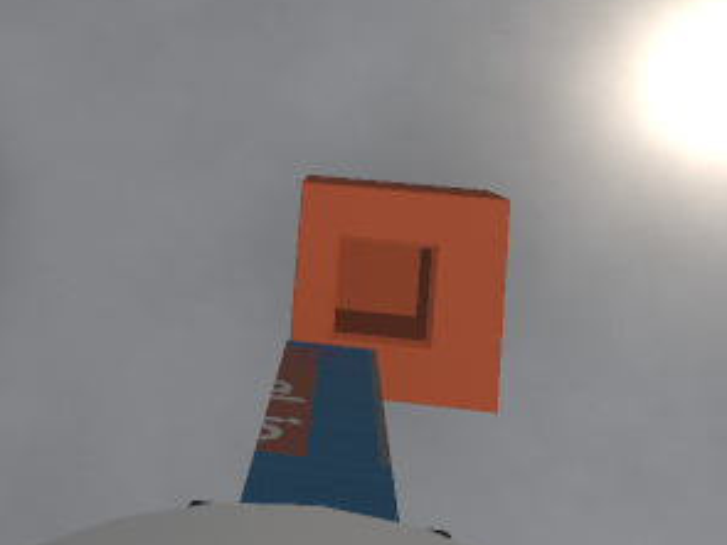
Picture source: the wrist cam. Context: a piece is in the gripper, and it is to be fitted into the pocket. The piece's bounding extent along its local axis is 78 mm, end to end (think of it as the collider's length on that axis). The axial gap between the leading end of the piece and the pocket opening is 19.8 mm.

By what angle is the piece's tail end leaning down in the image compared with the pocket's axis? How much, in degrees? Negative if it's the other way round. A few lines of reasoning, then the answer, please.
Tip at [328, 388]
30 mm back along its center line: [323, 454]
If it were straight, that would be at [323, 453]
The difference has a component of 0.2 px down in the image
At about 6.63 px/mm, that's 0.2 / 6.63 = 0.0 mm
Its tail end leans asin(0.0 / 30) = 0° that way
Answer: 0
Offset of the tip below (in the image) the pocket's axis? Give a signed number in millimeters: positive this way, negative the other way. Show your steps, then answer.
Tip at [328, 388], pocket at [383, 291]
Gap along the axis ≈ 19.8 mm
Pushed straight in, it lands at [330, 358]
Its miss has a component of 68.2 px down in the image
Scale that way ≈ 4.58 px/mm
Offset = 68.2 / 4.58 = 14.9 mm
Answer: 14.9
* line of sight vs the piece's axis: 18°
